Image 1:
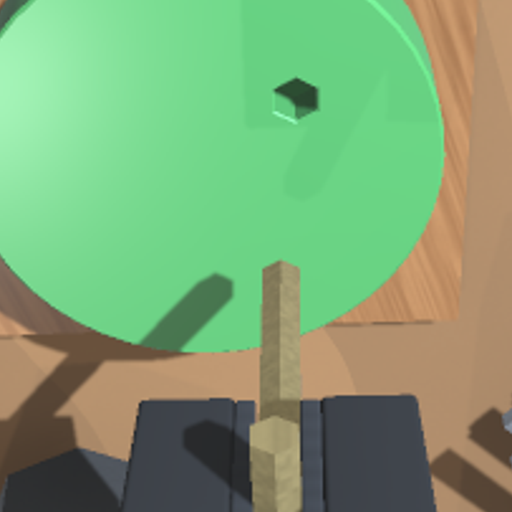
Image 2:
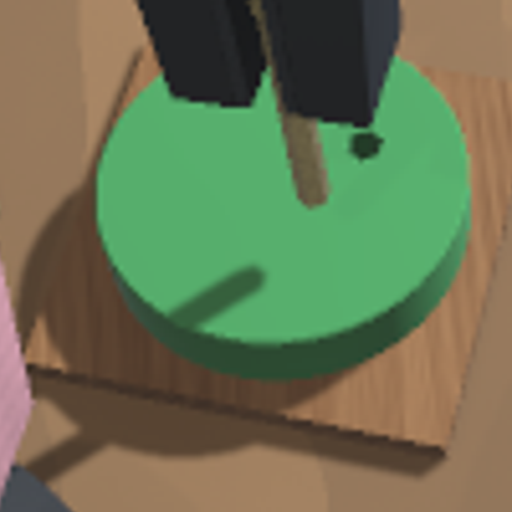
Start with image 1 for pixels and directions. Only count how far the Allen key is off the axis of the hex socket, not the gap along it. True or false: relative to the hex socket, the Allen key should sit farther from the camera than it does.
False

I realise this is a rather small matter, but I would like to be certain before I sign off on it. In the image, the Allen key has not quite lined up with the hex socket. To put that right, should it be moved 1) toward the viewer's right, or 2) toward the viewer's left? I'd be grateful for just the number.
1

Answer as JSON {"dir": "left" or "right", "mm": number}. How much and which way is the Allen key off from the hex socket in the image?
{"dir": "left", "mm": 2.1}

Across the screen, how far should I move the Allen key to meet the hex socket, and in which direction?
2.1 mm to the right
